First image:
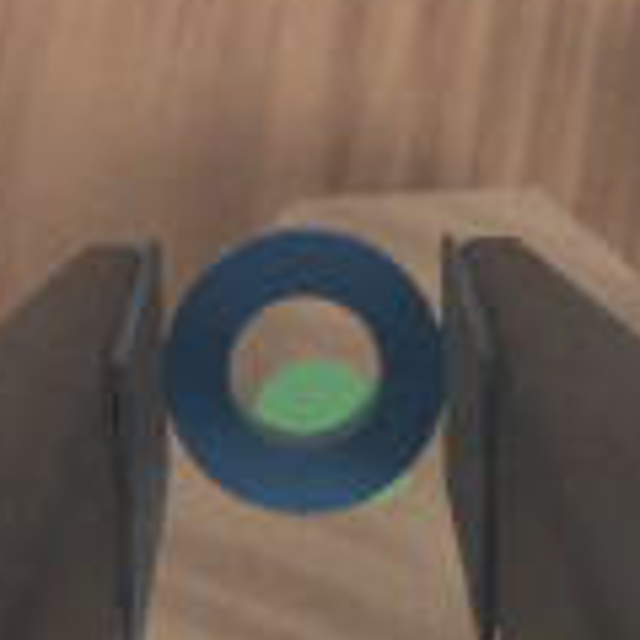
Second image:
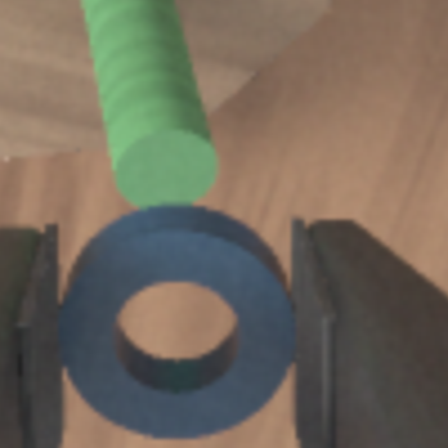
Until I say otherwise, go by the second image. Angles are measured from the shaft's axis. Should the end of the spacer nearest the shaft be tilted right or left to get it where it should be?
left
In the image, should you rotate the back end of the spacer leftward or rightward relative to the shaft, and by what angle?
Rightward, 6°
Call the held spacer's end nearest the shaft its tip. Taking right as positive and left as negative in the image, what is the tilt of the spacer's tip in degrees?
6°
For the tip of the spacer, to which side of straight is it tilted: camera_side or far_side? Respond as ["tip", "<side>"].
["tip", "far_side"]
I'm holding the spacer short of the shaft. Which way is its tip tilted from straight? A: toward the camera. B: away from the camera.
B
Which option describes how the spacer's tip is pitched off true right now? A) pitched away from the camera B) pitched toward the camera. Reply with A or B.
A
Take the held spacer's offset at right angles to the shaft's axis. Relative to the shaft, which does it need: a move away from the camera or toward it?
toward
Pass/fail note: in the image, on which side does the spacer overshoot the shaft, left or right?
Left
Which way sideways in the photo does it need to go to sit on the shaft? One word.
right
